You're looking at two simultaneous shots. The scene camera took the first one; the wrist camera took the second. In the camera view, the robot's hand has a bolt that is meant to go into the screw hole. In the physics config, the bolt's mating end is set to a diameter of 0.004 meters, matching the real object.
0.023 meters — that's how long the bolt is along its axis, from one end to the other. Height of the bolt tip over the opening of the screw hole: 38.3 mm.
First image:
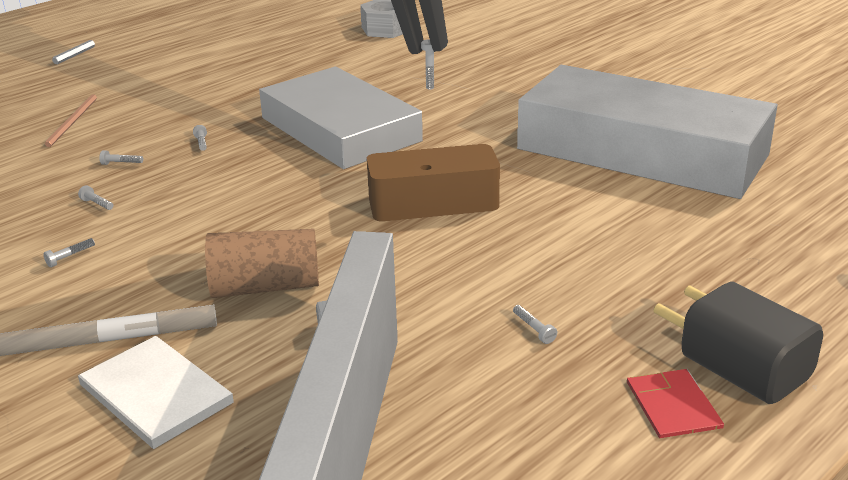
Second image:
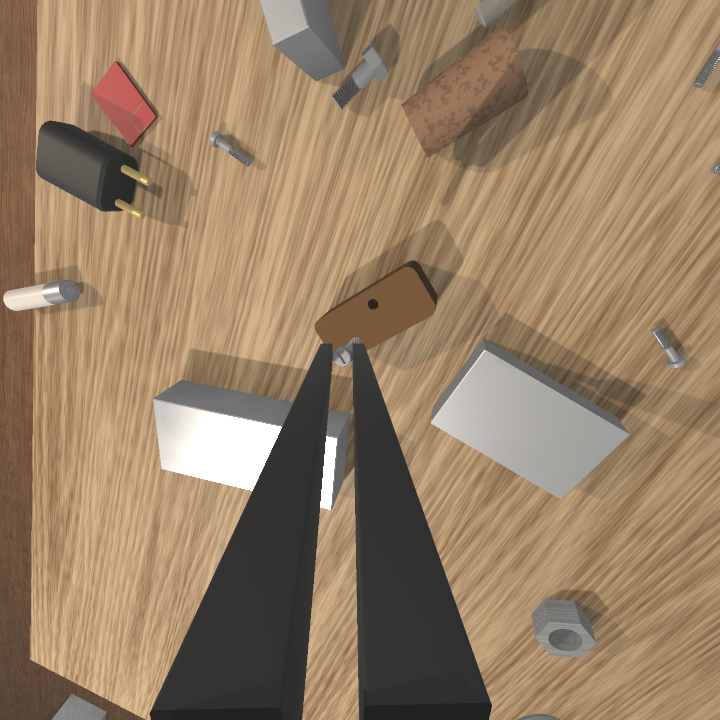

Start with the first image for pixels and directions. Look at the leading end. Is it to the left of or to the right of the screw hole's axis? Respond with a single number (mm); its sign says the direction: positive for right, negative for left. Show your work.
Leading end at (430,87), screw hole at (425,167)
Gap along the axis ≈ 38.3 mm
Pushed straight in, it lands at (431,161)
Its miss has a component of 5.9 px right
Scale that way ≈ 2.08 px/mm
Offset = 5.9 / 2.08 = 2.8 mm
Answer: 2.8
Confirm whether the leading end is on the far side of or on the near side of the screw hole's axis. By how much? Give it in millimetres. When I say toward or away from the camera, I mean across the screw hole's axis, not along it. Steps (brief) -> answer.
The first image: leading end at (430,87), screw hole at (425,167)
The second image: leading end at (356,341), screw hole at (373,304)
Let g be the gap along the axis, d the offset away from the first image's camera, and s the offset to the right in the first image
s ≈ 2.8 mm
In the first image it looks 36.8 mm out along the axis: 0.89 g + 0.46 d = 36.8
In the second image it looks 4.0 mm across the axis (right is positive): 0.88 d - 0.48 s = 4.0
Solving: g = 38.2 mm, d = 6.1 mm
Answer: Far side, 6.1 mm
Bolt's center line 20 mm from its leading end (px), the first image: (429,47)
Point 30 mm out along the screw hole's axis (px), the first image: (424,109)
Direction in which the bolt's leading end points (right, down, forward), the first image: [0.02, 0.83, 0.55]
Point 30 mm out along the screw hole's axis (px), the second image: (360,320)
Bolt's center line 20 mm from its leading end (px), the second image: (343,355)
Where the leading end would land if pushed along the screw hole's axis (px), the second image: (372,317)
